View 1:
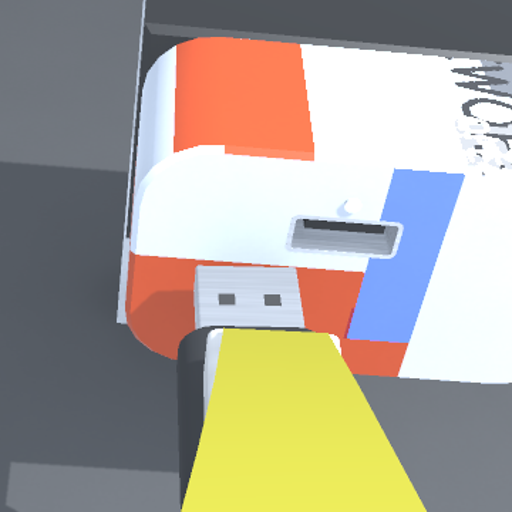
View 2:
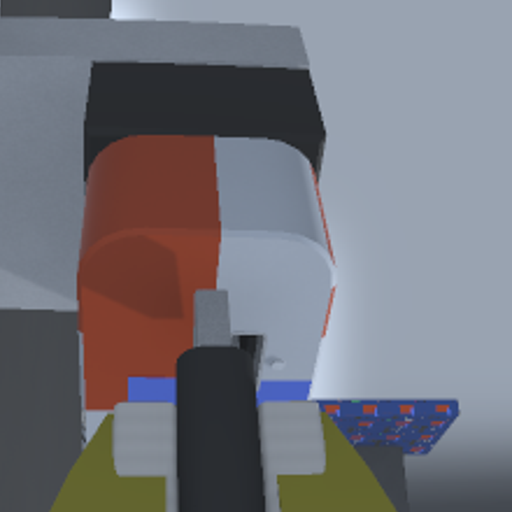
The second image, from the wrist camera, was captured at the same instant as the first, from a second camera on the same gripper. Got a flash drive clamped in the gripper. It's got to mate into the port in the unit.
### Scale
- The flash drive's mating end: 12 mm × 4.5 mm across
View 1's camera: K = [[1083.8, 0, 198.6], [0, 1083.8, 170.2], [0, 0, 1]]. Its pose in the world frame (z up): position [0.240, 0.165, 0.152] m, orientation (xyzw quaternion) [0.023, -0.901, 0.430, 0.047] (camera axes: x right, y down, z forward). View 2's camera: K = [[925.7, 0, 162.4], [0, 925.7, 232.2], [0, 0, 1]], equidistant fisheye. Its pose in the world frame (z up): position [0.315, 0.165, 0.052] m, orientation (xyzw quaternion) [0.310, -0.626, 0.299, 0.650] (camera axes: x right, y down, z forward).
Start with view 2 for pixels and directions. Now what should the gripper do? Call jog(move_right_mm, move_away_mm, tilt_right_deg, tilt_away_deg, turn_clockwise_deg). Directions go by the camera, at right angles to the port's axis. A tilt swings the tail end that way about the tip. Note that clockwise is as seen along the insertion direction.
jog(4.5, 11.9, 0, -2, 2)
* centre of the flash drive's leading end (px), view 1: (244, 278)
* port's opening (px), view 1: (344, 237)
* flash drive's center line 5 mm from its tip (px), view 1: (247, 308)
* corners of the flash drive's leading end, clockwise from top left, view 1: (195, 263), (296, 266), (291, 292), (193, 290)
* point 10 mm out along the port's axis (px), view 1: (353, 297)
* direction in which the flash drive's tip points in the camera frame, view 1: [-0.04, -0.63, 0.78]
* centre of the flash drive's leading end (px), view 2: (209, 319)
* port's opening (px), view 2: (244, 363)
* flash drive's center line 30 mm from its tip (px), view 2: (218, 500)
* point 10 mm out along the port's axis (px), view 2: (248, 414)
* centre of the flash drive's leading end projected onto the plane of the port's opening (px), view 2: (209, 309)
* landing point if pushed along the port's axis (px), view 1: (243, 266)

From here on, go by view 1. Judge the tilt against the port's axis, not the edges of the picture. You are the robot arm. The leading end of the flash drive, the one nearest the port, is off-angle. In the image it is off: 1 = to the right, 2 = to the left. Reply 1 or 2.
2

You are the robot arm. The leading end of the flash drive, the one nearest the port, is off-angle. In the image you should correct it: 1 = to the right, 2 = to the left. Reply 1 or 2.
1
